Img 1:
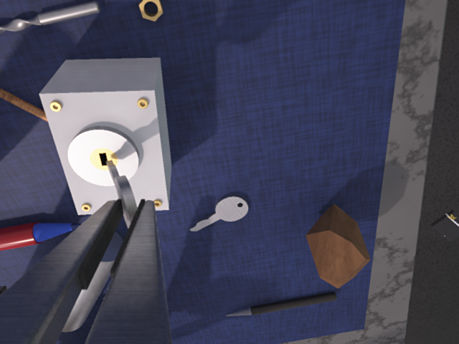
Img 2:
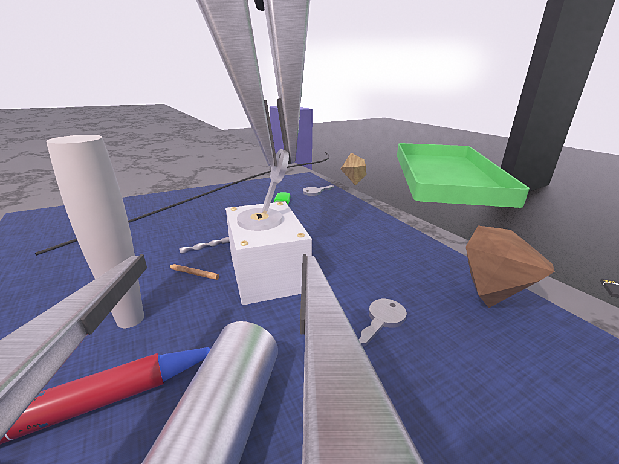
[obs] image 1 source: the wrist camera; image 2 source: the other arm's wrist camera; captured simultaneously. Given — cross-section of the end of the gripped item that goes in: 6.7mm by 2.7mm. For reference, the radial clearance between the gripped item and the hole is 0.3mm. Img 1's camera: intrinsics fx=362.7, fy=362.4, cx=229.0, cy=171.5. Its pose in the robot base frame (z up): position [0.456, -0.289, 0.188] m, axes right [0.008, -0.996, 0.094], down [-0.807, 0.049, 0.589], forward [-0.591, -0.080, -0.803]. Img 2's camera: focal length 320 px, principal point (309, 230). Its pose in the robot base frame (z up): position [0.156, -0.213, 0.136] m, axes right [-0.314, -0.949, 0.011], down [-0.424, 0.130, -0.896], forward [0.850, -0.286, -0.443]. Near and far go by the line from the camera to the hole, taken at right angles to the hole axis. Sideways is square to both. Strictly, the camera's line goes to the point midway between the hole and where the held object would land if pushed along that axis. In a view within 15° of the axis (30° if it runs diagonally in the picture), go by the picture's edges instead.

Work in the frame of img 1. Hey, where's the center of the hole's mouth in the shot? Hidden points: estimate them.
(103, 159)
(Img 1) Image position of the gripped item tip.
(109, 162)
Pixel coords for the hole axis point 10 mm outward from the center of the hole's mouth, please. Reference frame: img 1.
(99, 172)
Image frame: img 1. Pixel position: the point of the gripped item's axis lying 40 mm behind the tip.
(131, 212)
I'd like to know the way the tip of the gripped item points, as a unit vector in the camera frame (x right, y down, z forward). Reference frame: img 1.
[-0.45, -0.50, 0.74]
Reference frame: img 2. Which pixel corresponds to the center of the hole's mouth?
(259, 216)
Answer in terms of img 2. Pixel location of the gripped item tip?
(263, 213)
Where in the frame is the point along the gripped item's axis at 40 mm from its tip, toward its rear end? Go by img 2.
(281, 158)
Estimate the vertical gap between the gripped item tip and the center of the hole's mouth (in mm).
2.2 mm
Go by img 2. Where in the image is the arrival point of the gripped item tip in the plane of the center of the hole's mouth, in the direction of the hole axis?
(263, 216)
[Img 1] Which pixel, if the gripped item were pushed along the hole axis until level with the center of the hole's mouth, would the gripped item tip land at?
(110, 159)
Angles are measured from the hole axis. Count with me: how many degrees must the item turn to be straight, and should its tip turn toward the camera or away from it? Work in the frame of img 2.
6 degrees, away from the camera.
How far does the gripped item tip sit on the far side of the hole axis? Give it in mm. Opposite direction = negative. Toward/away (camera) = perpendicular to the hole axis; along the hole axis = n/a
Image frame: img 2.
+0.2
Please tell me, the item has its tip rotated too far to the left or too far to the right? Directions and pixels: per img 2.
Too far to the left.
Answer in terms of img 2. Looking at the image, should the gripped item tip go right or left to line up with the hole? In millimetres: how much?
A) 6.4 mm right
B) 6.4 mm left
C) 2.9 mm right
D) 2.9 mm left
D
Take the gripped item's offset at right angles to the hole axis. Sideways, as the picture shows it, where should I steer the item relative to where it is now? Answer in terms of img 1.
Further left
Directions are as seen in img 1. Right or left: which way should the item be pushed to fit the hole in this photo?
It should be pushed to the left.
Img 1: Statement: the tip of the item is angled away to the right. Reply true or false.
false
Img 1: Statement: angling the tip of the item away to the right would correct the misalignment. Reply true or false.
true
